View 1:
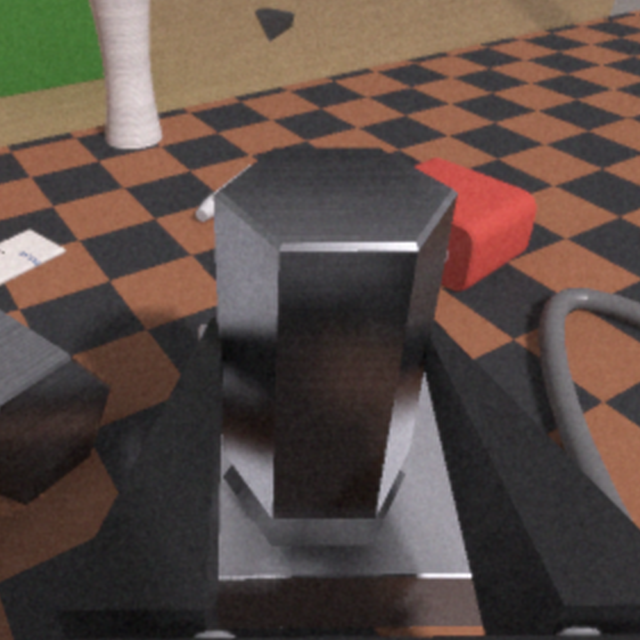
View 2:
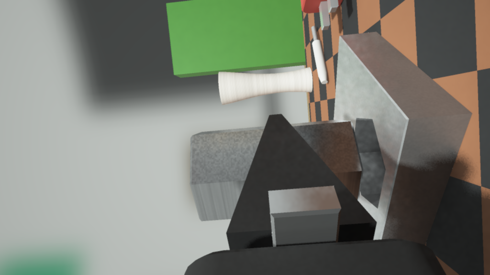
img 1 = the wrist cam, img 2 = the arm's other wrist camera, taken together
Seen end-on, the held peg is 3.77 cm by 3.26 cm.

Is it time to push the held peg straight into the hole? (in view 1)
Yes. It's lined up and straight, so guide it straight in.
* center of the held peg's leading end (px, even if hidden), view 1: (316, 452)
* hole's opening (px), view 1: (314, 475)
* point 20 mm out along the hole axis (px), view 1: (319, 406)
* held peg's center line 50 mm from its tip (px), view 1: (332, 240)
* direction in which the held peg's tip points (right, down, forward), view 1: [0.01, 0.82, 0.58]
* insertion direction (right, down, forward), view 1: [0.01, 0.82, 0.57]
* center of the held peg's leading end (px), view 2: (348, 161)
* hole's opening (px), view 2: (366, 160)
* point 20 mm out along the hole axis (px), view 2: (314, 164)
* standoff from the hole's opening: 7 mm
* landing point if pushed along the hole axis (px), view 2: (366, 160)
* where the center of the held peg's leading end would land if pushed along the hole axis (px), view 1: (314, 475)
